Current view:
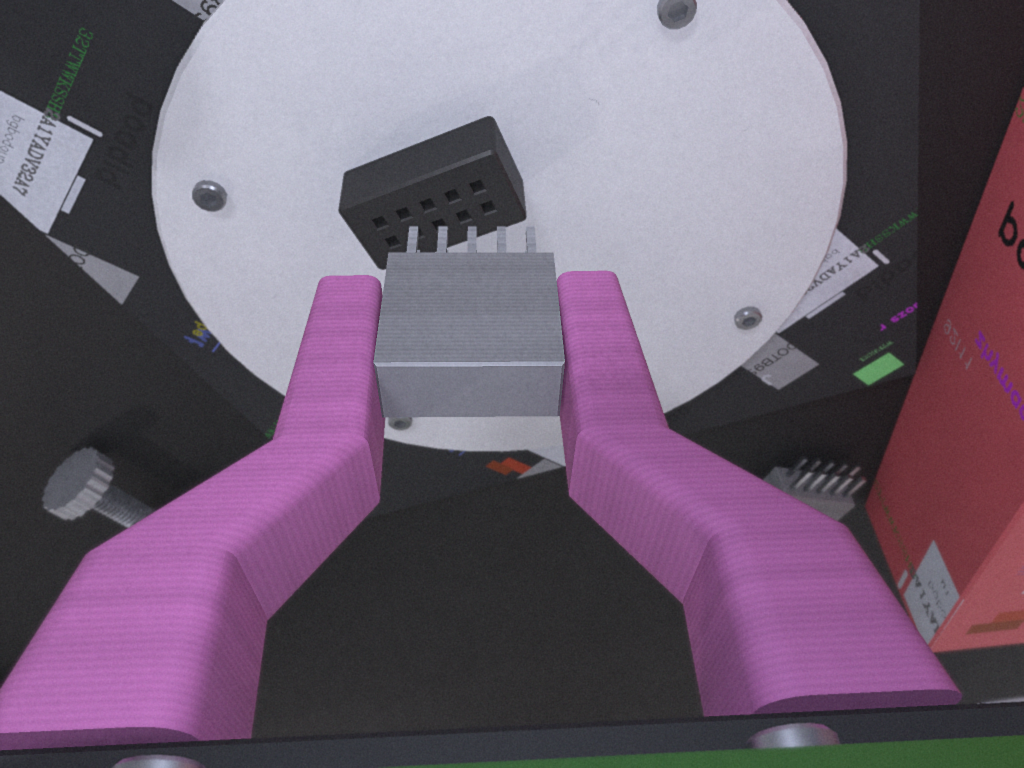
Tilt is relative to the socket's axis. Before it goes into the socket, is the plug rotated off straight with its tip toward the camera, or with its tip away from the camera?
It's rotated with its tip away from the camera.

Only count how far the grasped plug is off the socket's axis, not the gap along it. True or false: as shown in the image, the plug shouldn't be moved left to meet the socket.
False

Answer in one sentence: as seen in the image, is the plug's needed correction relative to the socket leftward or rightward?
Its needed correction is leftward.

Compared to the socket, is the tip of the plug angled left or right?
Right.

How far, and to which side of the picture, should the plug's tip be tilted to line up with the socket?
2° to the left

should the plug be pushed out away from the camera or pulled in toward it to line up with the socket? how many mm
pushed out away from the camera, 2.4 mm

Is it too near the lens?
Yes

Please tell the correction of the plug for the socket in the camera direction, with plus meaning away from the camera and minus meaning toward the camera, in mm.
+2.4 mm

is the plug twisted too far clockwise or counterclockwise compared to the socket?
clockwise

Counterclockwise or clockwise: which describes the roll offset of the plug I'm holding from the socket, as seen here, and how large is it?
Clockwise, 23°.
